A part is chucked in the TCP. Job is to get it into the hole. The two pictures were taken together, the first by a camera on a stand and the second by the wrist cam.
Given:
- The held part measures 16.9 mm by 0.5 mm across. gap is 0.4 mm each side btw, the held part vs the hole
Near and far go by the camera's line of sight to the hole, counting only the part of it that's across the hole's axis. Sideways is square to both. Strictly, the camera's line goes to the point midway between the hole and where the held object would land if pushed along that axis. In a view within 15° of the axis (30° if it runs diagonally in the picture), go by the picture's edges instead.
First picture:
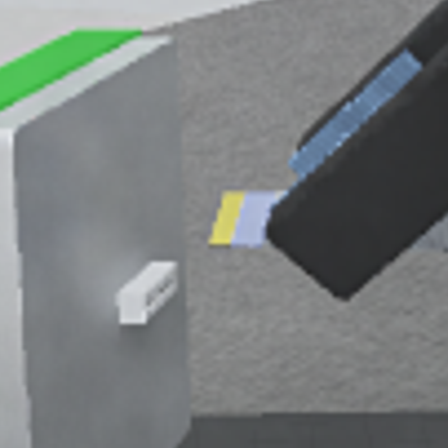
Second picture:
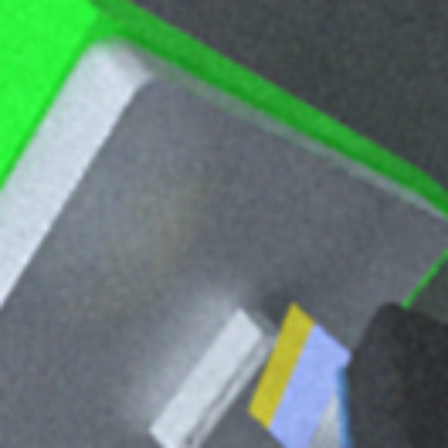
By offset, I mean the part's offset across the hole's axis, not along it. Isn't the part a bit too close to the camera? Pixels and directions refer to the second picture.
Yes

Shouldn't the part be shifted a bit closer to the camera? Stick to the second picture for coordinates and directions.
No

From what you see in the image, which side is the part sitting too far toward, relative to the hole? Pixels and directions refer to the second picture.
The right

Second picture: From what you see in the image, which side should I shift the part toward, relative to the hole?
The left

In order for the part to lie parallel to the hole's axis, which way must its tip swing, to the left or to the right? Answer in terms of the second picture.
Right

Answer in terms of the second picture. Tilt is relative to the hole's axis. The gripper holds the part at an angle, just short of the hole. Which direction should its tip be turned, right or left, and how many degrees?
Right, 3.2 degrees

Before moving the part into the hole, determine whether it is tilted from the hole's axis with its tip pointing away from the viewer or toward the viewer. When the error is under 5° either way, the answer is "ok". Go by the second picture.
ok

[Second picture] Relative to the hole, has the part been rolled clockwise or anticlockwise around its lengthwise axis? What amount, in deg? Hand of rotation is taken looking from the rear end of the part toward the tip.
21.8° anticlockwise

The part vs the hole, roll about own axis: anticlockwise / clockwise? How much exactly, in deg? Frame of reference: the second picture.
21.8° anticlockwise
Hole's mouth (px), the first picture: x=161, y=292
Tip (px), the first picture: x=217, y=218
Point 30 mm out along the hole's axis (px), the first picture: x=317, y=299
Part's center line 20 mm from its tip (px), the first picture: x=321, y=221
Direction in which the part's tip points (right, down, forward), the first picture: [-0.96, -0.04, 0.27]
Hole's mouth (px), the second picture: x=226, y=396
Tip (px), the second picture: x=271, y=358
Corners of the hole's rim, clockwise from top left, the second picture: x=261, y=346, x=266, y=347, x=193, y=443, x=188, y=442
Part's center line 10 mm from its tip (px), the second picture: x=326, y=409
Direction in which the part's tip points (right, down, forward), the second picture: [-0.66, -0.65, 0.38]
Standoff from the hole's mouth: 8.0 mm
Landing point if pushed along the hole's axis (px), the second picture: x=231, y=317
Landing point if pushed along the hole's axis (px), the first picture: x=177, y=217

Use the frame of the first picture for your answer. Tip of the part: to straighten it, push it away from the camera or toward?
Away
